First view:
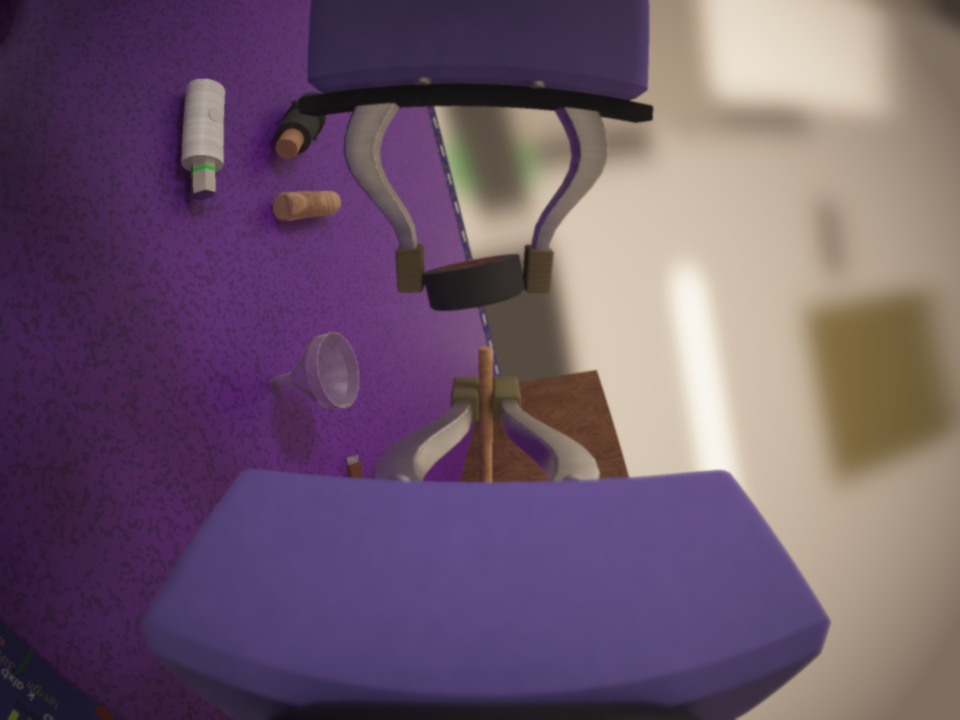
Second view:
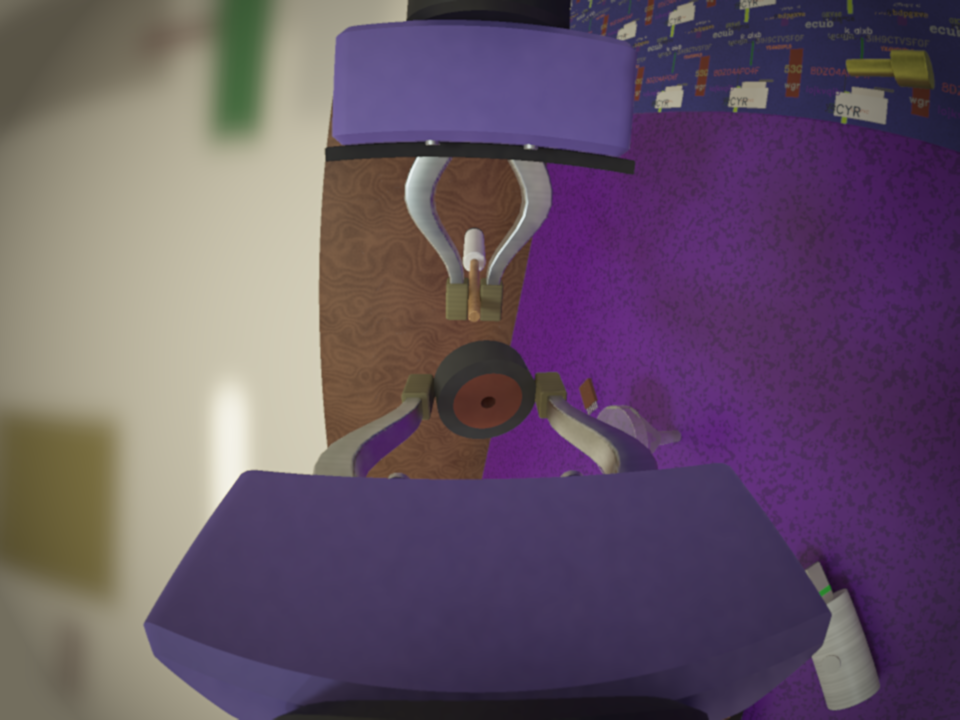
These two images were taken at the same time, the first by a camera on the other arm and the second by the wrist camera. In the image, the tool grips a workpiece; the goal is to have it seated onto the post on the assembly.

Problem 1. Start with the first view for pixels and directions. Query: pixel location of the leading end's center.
(477, 298)

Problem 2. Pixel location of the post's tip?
(485, 348)

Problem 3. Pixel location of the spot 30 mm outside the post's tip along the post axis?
(485, 257)

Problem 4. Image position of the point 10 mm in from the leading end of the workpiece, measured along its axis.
(472, 272)

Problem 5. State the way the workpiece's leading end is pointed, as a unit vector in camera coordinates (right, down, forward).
[0.19, 0.92, 0.33]

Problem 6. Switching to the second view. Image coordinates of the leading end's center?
(480, 380)

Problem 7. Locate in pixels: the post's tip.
(474, 316)

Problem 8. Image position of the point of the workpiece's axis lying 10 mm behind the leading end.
(486, 396)

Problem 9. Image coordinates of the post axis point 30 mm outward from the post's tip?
(474, 361)

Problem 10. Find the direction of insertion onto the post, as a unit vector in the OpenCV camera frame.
[-0.03, -0.58, 0.81]

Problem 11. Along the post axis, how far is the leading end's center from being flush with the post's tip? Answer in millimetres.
14 mm

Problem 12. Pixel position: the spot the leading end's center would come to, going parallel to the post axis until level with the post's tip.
(480, 359)

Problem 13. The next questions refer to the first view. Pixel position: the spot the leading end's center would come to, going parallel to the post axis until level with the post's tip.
(477, 334)

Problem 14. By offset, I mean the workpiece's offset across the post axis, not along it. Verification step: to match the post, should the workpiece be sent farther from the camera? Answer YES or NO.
NO

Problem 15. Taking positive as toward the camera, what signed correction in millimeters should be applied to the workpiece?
+20 mm

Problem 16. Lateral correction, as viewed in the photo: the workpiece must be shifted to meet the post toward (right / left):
Right

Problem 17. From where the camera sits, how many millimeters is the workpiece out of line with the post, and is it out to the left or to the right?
3 mm, to the left

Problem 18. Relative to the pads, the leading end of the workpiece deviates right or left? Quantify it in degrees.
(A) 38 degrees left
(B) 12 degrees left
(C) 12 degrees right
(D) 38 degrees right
C

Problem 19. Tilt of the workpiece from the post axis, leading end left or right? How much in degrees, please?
Right, 11 degrees

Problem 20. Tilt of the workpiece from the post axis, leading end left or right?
Right

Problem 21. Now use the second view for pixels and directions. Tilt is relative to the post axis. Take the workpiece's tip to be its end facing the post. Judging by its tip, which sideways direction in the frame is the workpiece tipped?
Left
